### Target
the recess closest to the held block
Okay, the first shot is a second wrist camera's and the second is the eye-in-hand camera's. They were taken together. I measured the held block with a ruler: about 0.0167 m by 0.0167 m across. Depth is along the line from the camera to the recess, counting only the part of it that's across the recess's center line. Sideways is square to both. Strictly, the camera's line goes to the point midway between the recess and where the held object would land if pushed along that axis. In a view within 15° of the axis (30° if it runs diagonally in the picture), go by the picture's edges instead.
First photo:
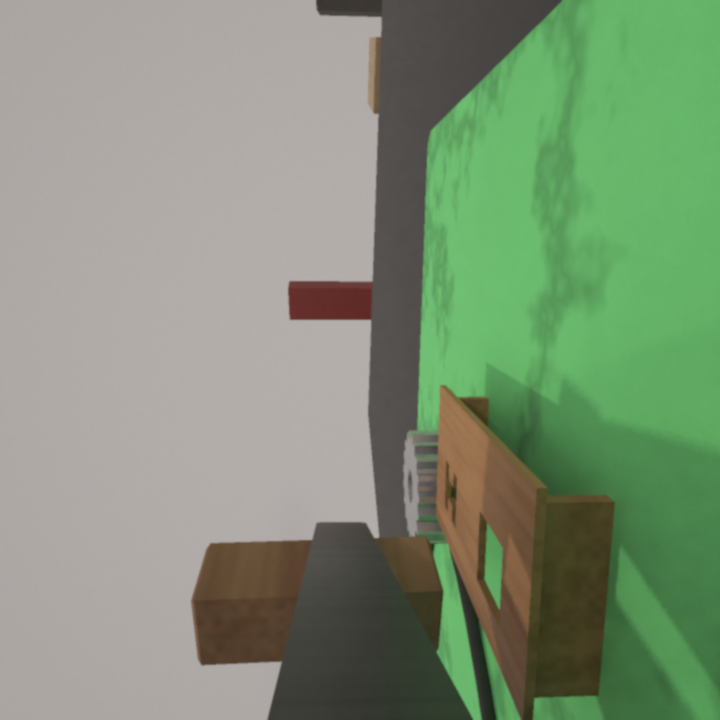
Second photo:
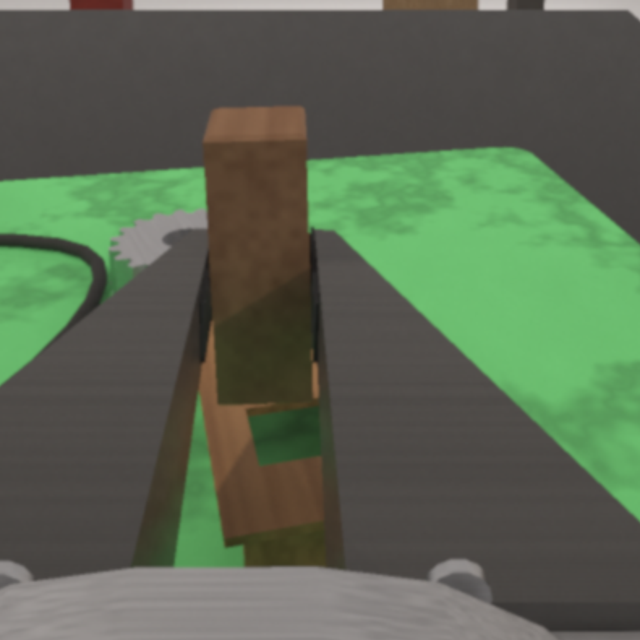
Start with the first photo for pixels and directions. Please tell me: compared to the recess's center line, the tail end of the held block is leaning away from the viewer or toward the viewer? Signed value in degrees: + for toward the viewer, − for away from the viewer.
+1
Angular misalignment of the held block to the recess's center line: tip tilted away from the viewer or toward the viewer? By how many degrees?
1° away
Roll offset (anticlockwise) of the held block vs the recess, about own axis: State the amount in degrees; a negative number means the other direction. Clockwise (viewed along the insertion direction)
-11
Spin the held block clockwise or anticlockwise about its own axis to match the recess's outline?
anticlockwise
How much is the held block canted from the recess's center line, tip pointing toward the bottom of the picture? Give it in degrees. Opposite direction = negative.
-1
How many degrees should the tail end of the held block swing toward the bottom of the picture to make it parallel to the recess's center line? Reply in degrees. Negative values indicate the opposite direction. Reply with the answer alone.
-1
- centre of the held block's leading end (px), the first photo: (433, 592)
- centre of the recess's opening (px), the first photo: (488, 565)
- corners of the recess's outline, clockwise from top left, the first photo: (479, 510), (502, 548), (498, 626), (476, 579)
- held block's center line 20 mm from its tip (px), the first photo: (342, 596)
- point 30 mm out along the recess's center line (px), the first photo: (352, 568)
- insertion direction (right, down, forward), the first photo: [1.00, 0.00, 0.05]
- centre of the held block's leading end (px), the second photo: (266, 378)
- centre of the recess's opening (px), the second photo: (297, 428)
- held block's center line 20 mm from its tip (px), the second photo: (262, 279)
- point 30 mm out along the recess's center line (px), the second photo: (292, 282)
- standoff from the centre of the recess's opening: 12.2 mm
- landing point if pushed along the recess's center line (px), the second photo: (269, 436)
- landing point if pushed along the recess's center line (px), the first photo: (489, 591)
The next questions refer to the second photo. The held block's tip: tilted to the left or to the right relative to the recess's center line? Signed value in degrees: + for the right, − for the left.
0
